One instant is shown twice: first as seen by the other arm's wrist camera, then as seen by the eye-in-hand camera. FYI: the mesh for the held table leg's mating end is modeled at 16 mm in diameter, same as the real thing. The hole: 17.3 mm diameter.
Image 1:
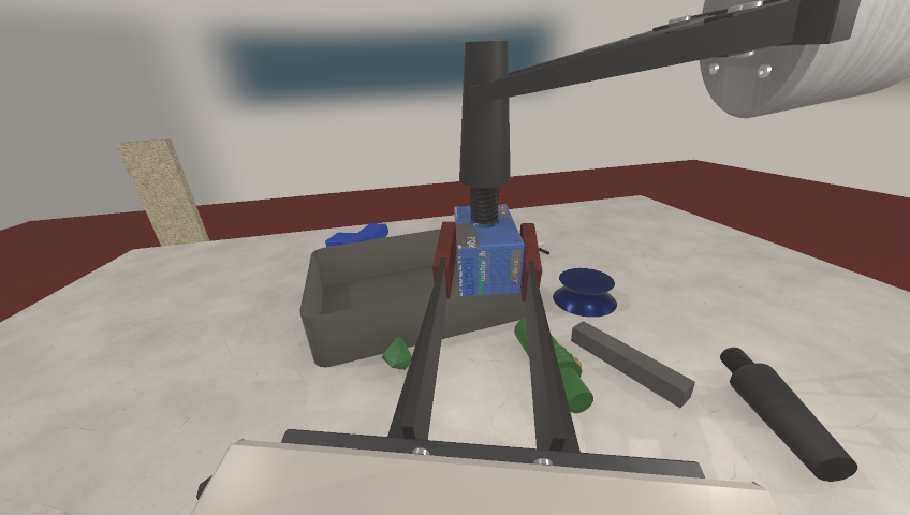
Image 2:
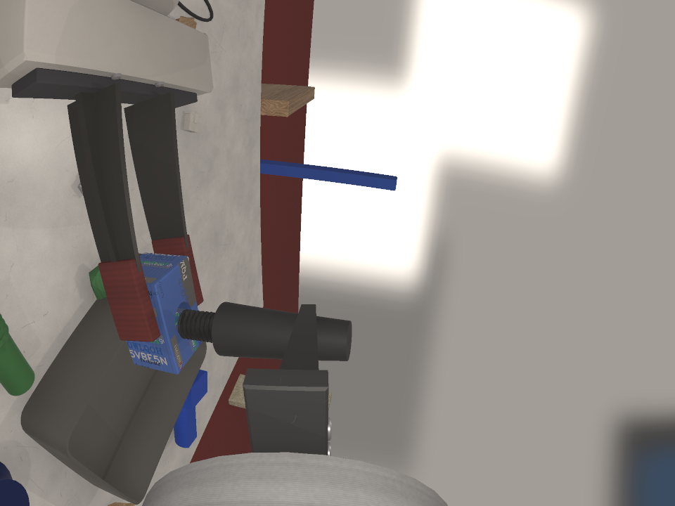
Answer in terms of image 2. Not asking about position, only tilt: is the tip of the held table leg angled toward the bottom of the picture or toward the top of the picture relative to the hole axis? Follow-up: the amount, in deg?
Down, 1.0 degrees
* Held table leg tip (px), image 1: (484, 218)
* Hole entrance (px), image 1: (484, 221)
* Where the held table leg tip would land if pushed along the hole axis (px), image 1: (484, 219)
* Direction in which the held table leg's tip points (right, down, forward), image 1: [0.03, 0.85, 0.52]
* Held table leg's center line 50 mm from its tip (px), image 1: (485, 126)
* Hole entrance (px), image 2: (183, 318)
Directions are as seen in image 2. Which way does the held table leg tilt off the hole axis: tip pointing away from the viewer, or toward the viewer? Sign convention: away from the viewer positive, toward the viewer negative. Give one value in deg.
+1.2
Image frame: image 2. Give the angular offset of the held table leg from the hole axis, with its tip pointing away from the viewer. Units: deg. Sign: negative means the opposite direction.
+1.2
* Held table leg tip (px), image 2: (185, 323)
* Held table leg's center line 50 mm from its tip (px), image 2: (275, 334)
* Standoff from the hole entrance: 0.000 m
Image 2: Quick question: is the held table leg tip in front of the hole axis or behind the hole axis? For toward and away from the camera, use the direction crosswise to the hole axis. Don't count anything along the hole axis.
Behind
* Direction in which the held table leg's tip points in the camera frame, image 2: [-0.99, -0.04, 0.16]
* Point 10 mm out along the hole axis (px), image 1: (484, 204)
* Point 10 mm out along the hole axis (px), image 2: (200, 320)
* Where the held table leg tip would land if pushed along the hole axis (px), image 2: (184, 323)
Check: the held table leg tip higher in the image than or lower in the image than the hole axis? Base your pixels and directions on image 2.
Lower
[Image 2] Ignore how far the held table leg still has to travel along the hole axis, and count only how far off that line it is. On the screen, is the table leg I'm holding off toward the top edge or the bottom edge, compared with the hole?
bottom
